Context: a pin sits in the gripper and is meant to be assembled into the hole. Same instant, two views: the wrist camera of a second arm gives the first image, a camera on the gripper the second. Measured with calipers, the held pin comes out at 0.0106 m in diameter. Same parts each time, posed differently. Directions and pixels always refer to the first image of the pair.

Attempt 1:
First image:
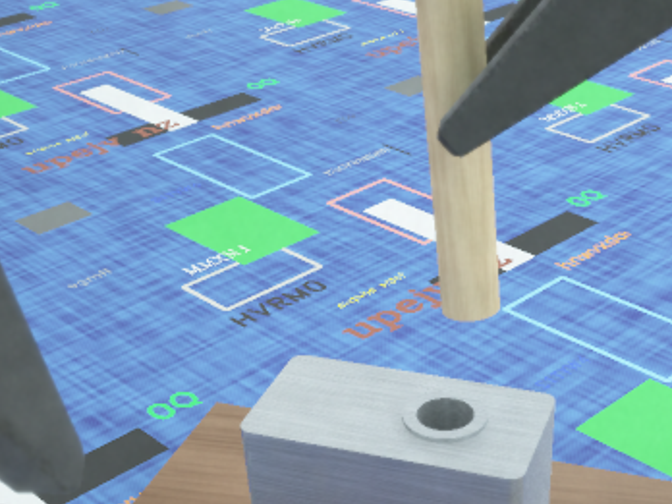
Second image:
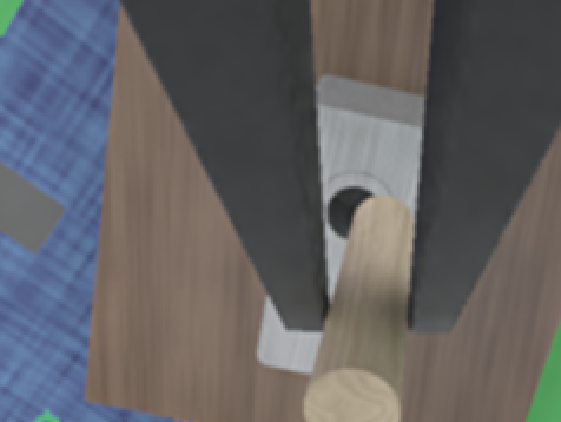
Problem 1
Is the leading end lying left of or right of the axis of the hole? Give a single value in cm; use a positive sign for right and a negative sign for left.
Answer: 0.5

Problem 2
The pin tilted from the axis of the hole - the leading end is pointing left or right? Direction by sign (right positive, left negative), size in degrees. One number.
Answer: 4
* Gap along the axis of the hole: 2.7 cm

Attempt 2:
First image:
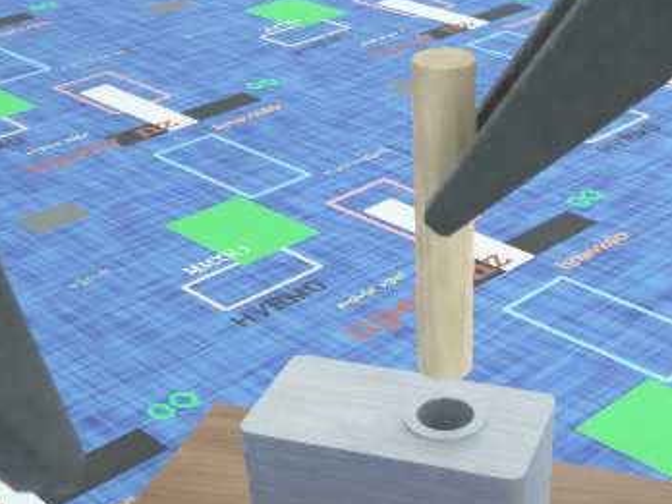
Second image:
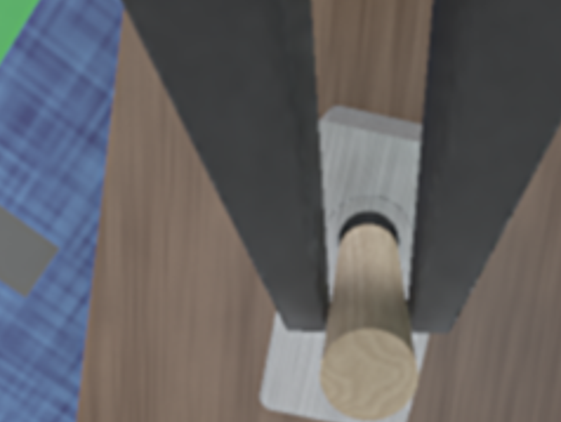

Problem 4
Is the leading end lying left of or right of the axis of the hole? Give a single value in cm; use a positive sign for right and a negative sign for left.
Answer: 0.0

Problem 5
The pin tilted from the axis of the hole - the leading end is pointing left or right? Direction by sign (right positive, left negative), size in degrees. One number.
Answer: 0
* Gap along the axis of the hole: 1.1 cm

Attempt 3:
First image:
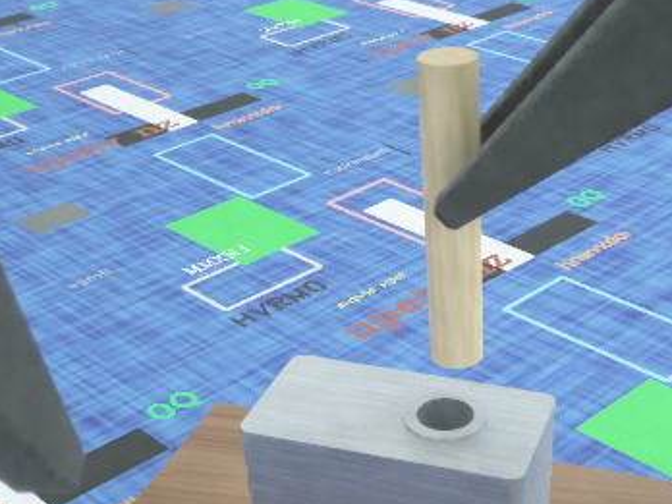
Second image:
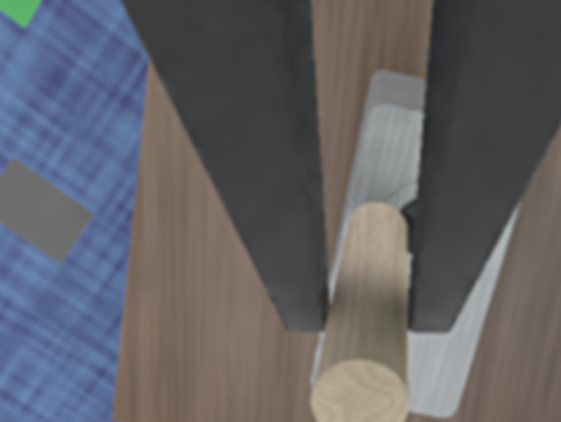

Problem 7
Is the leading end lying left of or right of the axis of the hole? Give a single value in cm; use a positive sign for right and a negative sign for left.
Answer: 0.2

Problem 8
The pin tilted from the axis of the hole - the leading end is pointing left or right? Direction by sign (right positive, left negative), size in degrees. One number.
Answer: 2
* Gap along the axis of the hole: 0.8 cm

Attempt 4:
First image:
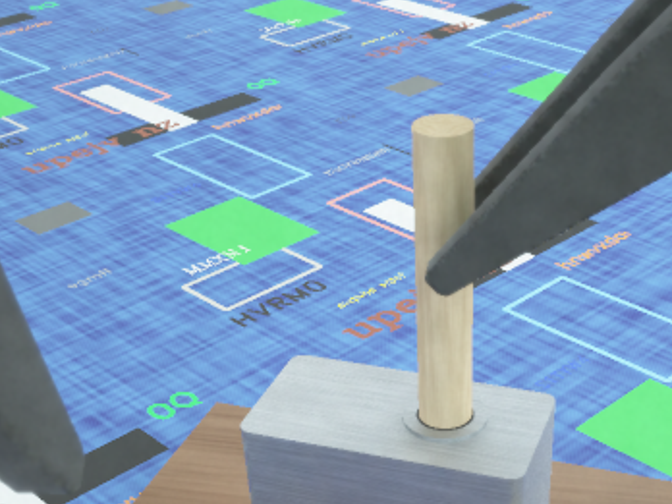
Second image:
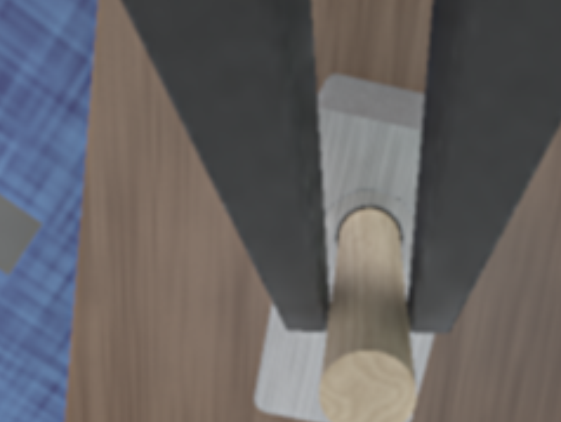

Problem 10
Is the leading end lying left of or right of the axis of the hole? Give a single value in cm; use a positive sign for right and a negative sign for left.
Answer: 0.0

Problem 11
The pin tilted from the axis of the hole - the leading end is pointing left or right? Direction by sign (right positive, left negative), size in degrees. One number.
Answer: 0
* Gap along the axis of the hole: 0.0 cm

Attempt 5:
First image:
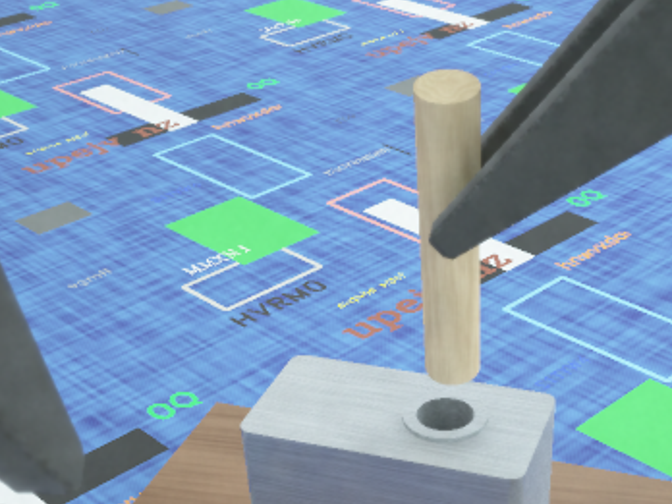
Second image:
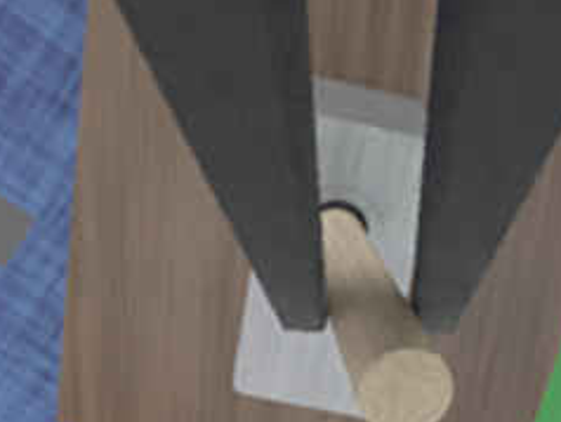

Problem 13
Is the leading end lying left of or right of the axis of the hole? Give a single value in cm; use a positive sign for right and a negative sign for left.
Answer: 0.1

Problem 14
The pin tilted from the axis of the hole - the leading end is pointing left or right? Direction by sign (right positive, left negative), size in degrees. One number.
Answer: 1
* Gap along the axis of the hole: 1.1 cm
